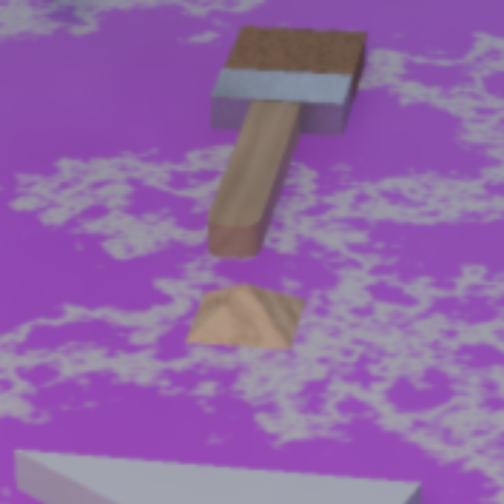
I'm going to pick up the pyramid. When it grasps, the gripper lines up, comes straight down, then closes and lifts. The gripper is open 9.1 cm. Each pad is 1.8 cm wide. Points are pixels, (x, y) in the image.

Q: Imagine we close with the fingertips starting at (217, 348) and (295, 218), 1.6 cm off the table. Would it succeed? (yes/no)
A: no
